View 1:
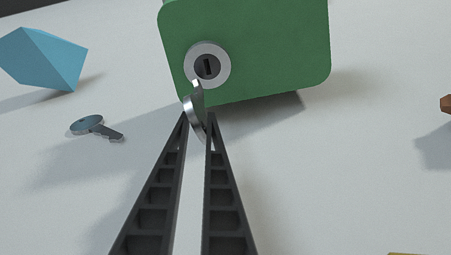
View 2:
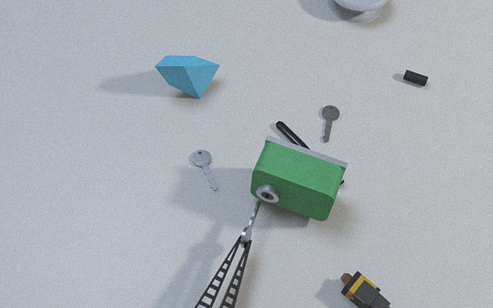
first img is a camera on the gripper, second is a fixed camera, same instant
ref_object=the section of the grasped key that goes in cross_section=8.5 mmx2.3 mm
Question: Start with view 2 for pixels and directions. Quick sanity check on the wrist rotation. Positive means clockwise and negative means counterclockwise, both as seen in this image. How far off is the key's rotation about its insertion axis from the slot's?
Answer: -14°

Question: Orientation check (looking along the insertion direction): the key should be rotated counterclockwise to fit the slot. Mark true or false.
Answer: False

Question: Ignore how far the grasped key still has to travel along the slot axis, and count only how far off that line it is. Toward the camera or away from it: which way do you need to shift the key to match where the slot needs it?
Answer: Toward

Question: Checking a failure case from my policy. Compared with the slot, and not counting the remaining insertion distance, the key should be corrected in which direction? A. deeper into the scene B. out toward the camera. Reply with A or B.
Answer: B

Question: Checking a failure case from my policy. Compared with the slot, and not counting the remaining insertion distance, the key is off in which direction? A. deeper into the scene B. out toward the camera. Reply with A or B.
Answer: A

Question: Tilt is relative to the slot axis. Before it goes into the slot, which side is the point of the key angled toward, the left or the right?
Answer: It's angled toward the left.

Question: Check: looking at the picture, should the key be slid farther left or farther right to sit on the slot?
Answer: Farther right

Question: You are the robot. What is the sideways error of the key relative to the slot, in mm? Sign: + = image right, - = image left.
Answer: -5.7 mm

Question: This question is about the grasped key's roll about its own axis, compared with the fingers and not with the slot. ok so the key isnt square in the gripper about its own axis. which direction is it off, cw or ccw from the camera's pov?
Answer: ccw

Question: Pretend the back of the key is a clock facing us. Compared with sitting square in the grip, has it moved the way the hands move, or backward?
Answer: It has moved backward, 28°.

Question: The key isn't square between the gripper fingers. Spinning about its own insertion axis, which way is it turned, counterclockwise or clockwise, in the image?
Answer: counterclockwise
